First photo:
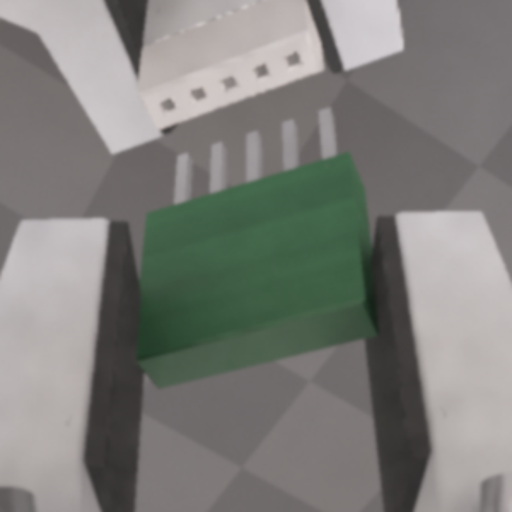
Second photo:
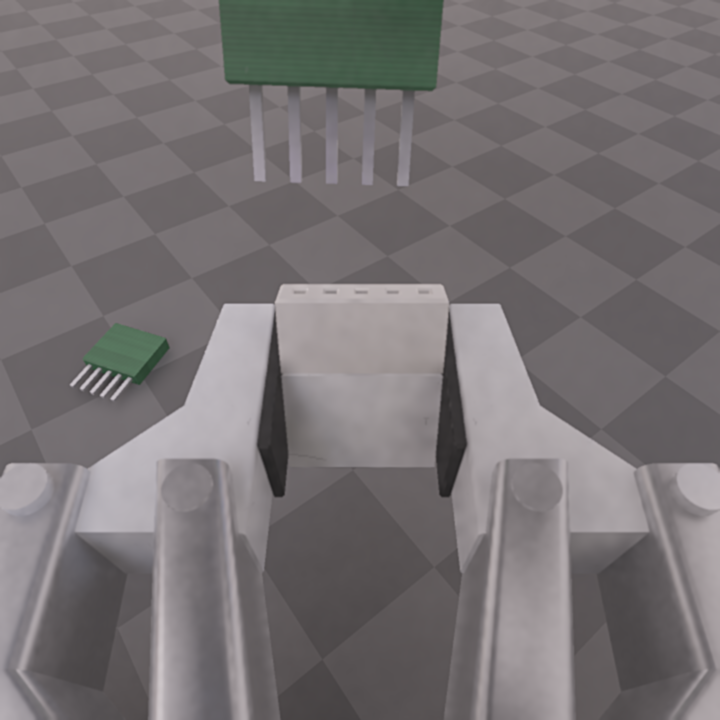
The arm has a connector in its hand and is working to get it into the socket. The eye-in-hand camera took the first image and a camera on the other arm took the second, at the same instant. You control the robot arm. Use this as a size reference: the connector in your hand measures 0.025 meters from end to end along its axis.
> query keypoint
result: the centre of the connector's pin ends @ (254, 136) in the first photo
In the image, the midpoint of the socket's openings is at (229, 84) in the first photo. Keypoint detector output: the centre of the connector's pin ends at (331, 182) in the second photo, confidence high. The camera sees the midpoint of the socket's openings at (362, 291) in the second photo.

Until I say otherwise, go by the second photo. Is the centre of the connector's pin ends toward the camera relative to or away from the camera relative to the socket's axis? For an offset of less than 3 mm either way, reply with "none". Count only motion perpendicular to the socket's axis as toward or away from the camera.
none

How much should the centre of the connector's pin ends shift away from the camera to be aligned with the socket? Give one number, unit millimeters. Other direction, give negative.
+1.1

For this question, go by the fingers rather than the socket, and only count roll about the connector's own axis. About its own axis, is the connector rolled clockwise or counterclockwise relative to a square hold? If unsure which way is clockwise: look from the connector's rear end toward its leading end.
Counterclockwise

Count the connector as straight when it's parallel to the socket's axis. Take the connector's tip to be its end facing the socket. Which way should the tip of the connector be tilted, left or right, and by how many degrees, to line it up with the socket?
Right, 1.9 degrees

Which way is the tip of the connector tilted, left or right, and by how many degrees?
Left, 1.9 degrees

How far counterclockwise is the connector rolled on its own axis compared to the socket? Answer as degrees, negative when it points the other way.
-0.6

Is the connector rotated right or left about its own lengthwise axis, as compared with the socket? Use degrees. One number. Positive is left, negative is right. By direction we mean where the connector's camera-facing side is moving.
+0.6

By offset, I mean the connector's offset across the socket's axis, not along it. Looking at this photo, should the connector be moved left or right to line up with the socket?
It should be moved right.

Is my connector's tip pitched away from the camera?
No.

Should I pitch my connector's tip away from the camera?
Yes.

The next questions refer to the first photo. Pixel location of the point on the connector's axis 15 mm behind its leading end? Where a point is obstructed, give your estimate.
(254, 255)

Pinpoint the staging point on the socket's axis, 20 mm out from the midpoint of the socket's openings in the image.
(229, 212)

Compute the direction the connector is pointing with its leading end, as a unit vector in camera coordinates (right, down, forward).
[-0.02, -0.77, 0.63]

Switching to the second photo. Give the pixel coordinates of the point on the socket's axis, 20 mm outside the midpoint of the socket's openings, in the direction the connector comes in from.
(362, 90)

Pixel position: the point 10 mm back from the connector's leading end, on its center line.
(332, 66)

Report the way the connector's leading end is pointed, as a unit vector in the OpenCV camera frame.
[-0.03, 0.88, 0.47]

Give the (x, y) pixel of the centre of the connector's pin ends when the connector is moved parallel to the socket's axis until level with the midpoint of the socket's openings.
(334, 295)

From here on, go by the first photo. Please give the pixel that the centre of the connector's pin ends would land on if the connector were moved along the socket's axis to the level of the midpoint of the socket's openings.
(252, 64)

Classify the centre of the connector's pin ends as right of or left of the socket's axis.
Right

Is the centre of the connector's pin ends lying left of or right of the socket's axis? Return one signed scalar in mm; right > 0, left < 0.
+2.3
